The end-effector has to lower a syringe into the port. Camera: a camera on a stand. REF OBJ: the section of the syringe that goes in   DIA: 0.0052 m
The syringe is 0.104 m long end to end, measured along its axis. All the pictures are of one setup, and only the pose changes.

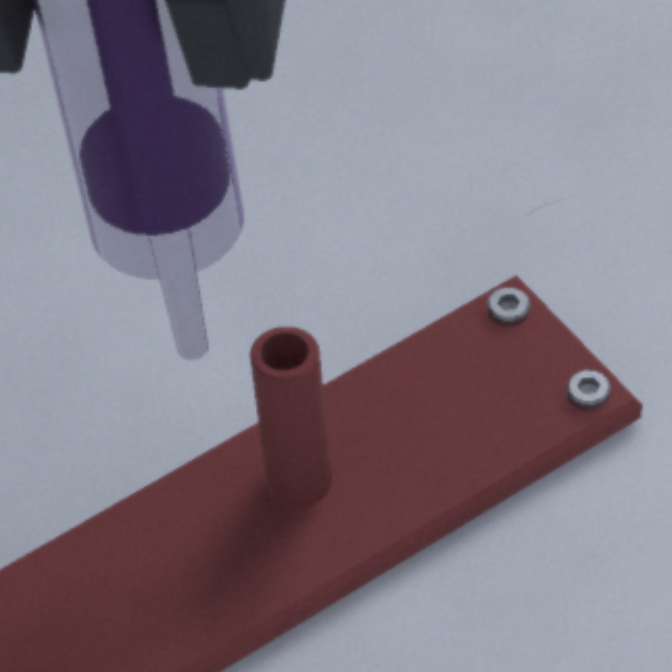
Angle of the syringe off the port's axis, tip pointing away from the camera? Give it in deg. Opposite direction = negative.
0
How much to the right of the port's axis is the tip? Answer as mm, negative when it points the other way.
-11.7
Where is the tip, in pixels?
(192, 347)
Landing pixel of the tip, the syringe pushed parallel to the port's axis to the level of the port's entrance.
(193, 348)
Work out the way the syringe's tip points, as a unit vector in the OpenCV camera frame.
[0.04, 0.58, 0.81]

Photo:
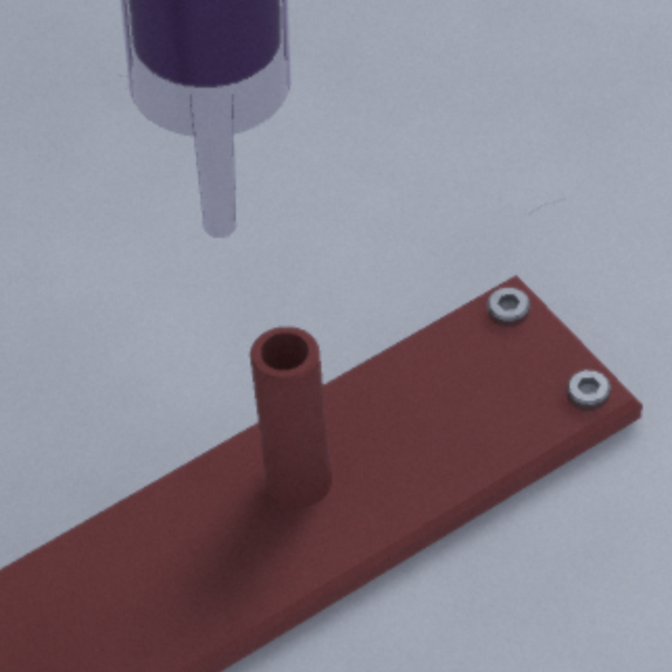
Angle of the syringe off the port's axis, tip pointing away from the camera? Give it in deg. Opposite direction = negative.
-2
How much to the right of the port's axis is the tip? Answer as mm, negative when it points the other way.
-6.2
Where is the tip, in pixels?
(220, 226)
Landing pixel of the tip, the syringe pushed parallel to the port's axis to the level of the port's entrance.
(232, 319)
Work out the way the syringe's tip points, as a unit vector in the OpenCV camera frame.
[-0.03, 0.61, 0.79]

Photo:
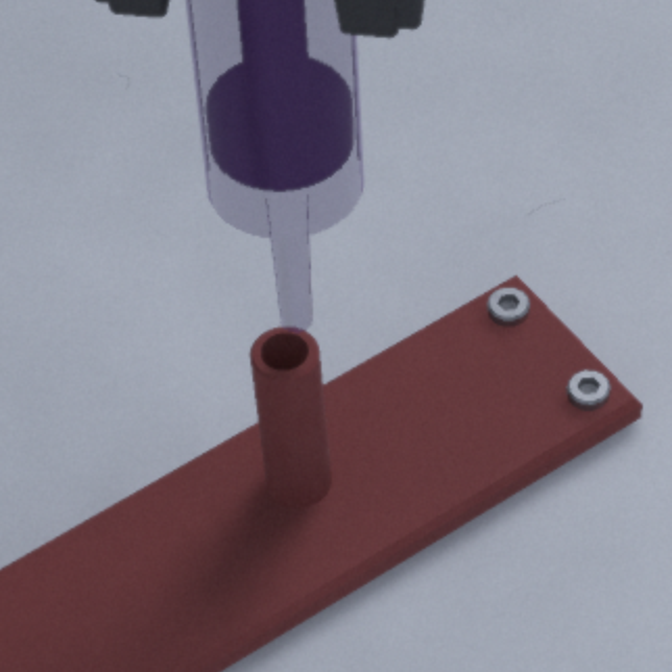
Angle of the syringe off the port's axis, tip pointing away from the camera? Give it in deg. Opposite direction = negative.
-3
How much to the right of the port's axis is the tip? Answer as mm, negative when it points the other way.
+2.0
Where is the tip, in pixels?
(296, 320)
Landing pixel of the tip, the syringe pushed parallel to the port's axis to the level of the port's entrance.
(299, 347)
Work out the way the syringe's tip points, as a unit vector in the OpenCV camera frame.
[0.00, 0.62, 0.78]

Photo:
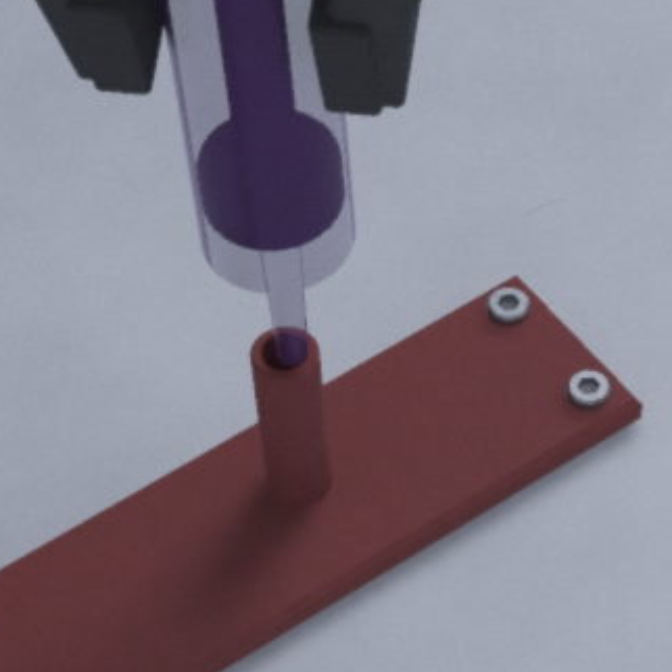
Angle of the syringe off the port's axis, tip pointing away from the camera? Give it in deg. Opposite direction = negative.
+2
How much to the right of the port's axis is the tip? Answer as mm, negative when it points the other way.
+1.1
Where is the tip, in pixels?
(293, 353)
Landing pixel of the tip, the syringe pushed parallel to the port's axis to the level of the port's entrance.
(293, 354)
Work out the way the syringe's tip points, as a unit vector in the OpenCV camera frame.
[0.02, 0.55, 0.83]

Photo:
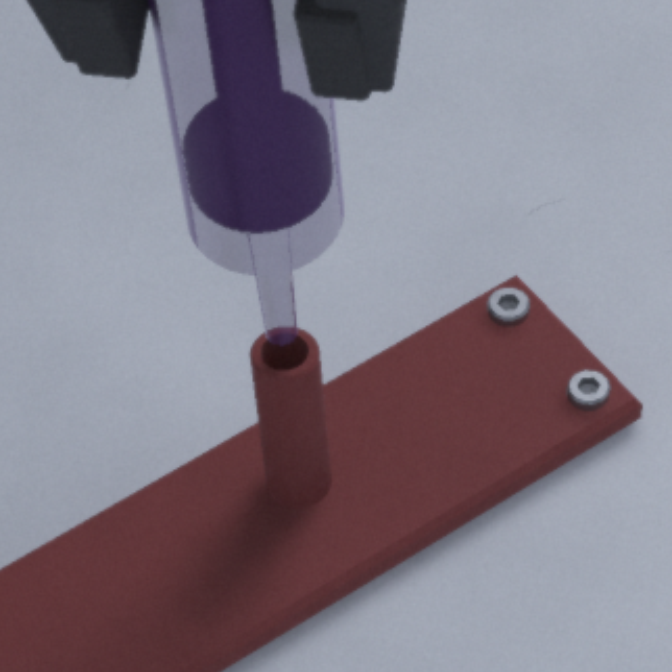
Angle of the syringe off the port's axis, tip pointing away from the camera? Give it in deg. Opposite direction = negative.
+3
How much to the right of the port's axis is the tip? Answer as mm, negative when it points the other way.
-0.1
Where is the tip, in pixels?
(281, 331)
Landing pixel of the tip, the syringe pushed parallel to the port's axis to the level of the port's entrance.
(283, 351)
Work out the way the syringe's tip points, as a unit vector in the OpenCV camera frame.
[0.02, 0.53, 0.85]

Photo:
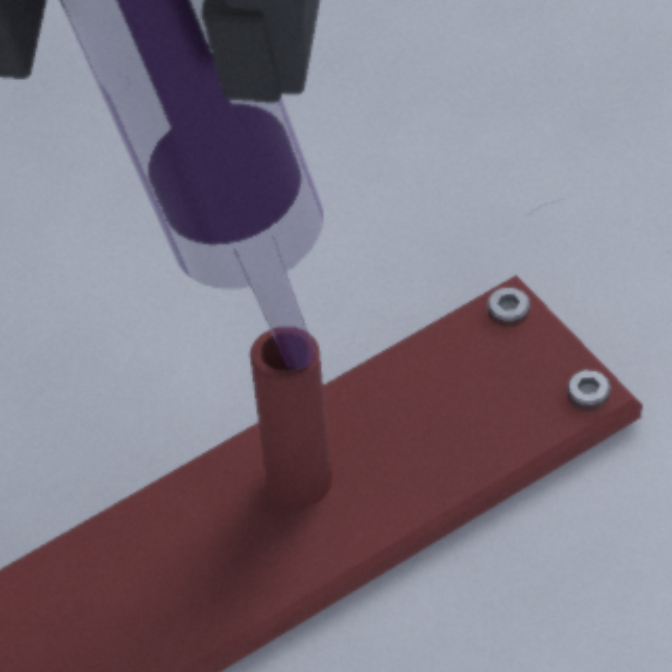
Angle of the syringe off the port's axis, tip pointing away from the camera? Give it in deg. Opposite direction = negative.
-3
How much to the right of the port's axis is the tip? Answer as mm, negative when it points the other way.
+2.0
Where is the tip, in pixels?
(300, 356)
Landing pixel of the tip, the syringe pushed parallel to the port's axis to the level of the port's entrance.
(300, 361)
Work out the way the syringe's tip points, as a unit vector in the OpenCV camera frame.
[0.21, 0.59, 0.78]
